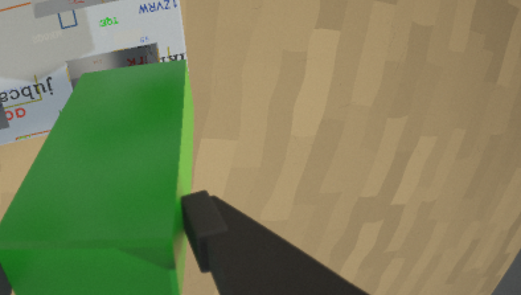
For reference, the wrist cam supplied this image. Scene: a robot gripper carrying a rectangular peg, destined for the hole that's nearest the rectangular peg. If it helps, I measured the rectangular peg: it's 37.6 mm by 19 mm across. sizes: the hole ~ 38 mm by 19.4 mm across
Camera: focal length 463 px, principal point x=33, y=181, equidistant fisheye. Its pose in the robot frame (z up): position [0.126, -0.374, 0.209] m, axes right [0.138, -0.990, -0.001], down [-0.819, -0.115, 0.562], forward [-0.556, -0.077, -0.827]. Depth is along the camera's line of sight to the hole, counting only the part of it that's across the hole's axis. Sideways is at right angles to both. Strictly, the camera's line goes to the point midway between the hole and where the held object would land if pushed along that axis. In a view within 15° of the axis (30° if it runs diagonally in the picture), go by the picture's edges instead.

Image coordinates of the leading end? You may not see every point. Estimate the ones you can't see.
x=138, y=88
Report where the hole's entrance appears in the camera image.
x=115, y=73
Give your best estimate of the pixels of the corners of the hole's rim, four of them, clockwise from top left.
x=65, y=62, x=156, y=43, x=162, y=85, x=75, y=104
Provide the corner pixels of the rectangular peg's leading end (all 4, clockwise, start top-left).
x=87, y=74, x=183, y=61, x=190, y=104, x=97, y=114
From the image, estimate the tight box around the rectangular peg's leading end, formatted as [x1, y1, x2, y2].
[87, 61, 190, 114]
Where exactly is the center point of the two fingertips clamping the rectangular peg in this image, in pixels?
x=93, y=237
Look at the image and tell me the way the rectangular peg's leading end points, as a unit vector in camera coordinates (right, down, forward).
[0.30, -0.58, 0.76]
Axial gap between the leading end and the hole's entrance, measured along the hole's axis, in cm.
2.7 cm
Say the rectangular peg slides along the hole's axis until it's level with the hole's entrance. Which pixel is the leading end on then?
x=125, y=63
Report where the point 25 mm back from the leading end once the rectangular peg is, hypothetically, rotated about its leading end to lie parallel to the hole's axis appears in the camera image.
x=154, y=120
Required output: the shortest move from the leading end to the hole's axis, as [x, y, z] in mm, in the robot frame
[-5.3, 3.2, 0.0]
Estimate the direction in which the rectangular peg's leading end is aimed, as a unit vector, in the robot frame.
[0.09, -0.29, -0.95]
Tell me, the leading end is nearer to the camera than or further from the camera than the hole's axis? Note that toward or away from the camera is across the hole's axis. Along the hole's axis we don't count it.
Nearer
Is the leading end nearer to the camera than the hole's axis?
Yes
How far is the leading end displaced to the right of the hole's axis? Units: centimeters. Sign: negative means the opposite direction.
+0.6
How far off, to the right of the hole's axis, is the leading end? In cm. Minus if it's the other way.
+0.6
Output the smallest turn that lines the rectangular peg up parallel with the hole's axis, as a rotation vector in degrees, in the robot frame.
[17, 6, 0]
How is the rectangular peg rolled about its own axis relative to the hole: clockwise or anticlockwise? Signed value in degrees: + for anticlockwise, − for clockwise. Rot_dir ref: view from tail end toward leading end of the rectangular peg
+3
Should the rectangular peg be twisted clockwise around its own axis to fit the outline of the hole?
Yes
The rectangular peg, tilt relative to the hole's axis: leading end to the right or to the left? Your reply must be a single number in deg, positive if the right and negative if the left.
+17
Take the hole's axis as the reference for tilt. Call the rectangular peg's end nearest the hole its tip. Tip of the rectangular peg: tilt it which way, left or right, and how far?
17° to the left
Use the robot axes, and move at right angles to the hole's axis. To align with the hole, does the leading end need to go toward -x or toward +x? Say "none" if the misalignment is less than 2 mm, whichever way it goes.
-x
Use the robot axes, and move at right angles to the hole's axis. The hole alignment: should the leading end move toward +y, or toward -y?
+y
